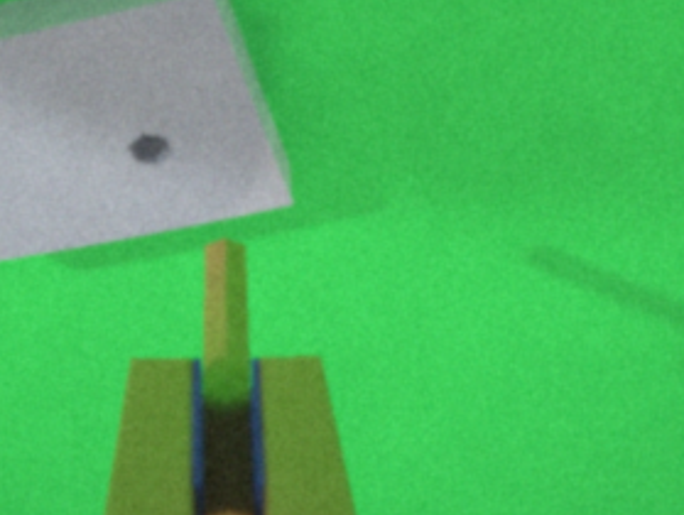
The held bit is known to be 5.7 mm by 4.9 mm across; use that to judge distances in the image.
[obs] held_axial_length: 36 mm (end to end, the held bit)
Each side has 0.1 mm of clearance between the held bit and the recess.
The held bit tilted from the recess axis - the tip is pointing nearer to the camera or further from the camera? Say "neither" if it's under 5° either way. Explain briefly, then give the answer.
Tip at (225, 251)
30 mm back along its center line: (228, 469)
If it were straight, that would be at (230, 466)
The difference has a component of 2.9 px further from the camera
At about 4.77 px/mm, that's 2.9 / 4.77 = 0.6 mm
Its rear end leans asin(0.6 / 30) = 1° that way, so its tip points nearer to the camera
So: neither
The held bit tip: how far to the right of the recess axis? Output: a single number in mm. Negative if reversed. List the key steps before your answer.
Tip at (225, 251), recess at (150, 149)
Gap along the axis ≈ 17.4 mm
Pushed straight in, it lands at (223, 151)
Its miss has a component of 73.1 px to the right
Scale that way ≈ 7.68 px/mm
Offset = 73.1 / 7.68 = 9.5 mm
So: 9.5
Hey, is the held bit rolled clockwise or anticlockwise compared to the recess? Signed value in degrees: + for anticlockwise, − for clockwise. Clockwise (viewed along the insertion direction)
-16
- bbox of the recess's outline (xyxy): [129, 134, 172, 165]
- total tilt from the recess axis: 1°
